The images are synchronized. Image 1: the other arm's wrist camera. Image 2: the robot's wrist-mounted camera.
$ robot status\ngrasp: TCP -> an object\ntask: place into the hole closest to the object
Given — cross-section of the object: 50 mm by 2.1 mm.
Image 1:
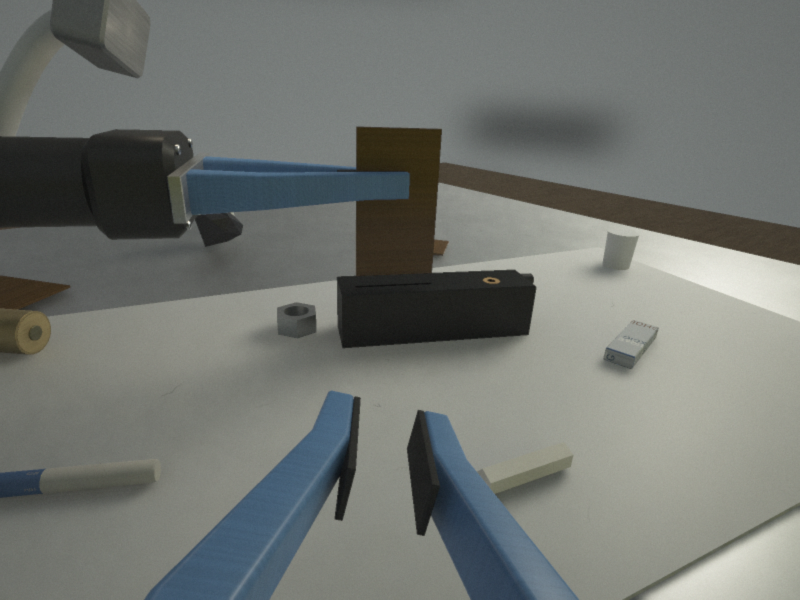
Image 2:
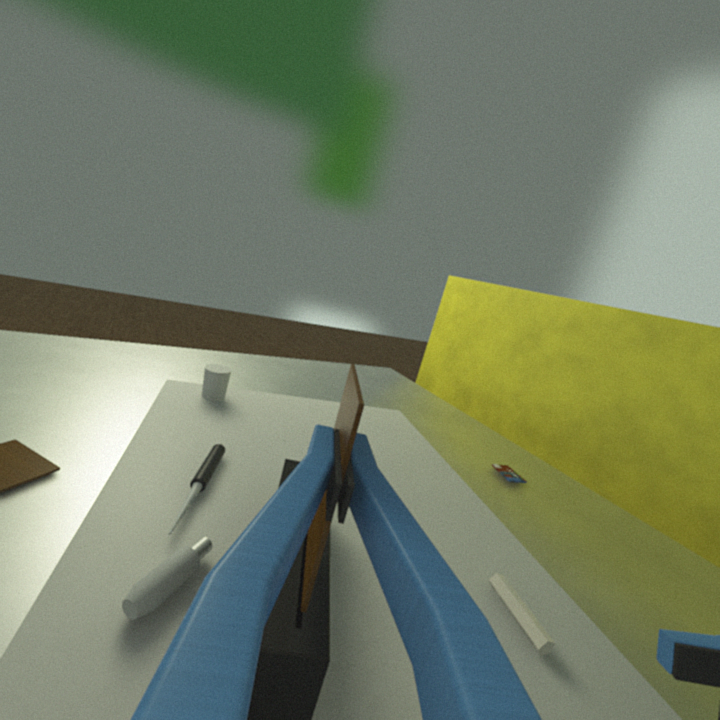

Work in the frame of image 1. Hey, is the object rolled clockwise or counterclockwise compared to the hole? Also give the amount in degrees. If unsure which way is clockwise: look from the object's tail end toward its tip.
0°
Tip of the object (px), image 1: (394, 274)
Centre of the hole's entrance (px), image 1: (393, 284)
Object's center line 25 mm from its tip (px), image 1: (395, 236)
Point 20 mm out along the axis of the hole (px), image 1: (395, 255)
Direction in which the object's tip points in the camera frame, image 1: [-0.04, 0.92, 0.40]
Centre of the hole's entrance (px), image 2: (303, 574)
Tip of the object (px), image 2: (307, 560)
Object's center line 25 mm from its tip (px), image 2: (320, 514)
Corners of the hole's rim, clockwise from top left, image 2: (304, 533), (309, 534), (301, 628), (295, 627)
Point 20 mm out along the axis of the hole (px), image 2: (313, 538)
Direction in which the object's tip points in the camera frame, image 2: [-0.25, 0.94, 0.22]
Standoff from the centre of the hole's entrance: 8 mm
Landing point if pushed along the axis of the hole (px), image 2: (303, 574)
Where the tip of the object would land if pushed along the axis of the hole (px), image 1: (393, 285)
